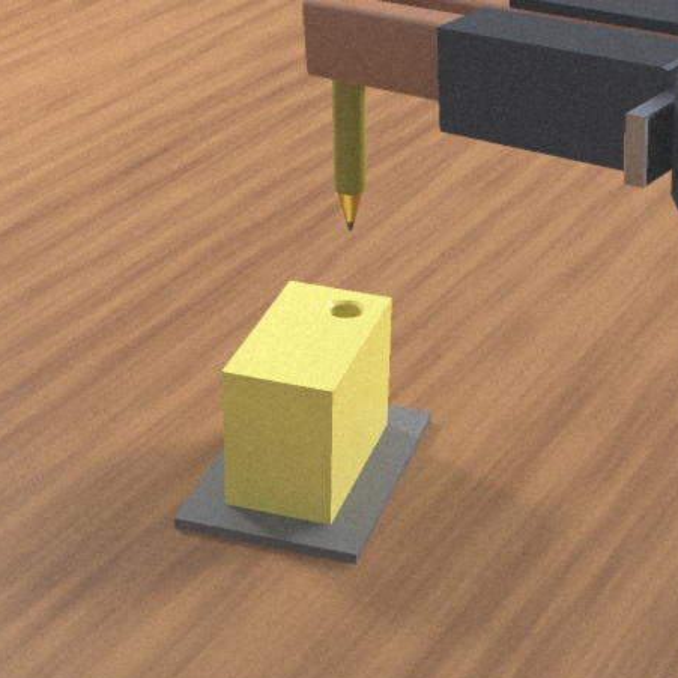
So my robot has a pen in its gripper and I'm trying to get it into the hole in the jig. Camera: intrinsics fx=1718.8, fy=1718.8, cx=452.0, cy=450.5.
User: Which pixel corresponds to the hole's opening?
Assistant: (345, 308)
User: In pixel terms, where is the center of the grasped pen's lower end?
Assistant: (350, 230)
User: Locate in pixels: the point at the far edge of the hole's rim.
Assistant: (345, 301)
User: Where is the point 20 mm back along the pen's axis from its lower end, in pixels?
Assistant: (349, 171)
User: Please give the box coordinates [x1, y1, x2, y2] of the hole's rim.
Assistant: [329, 301, 361, 316]
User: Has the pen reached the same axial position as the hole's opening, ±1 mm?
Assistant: No
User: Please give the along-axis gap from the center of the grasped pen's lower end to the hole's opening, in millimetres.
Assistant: 30
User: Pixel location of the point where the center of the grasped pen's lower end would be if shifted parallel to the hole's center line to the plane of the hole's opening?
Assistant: (348, 315)
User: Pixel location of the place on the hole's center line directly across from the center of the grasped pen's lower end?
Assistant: (347, 223)
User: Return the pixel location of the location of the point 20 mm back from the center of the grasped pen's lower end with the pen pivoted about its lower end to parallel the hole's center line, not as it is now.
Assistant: (351, 170)
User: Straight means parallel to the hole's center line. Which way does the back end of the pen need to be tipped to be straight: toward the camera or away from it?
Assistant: The back end needs to be tipped away from the camera.
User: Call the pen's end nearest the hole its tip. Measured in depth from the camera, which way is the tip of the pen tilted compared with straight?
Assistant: Away from the camera
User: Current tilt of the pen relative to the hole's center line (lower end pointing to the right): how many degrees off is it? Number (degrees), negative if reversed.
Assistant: 2
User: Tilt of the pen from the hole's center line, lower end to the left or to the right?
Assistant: Right
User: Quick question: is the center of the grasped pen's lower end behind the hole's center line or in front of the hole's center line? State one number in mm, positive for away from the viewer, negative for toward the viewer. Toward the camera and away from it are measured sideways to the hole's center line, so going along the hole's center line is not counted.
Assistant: -4
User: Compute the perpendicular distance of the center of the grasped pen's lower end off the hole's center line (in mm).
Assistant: 4
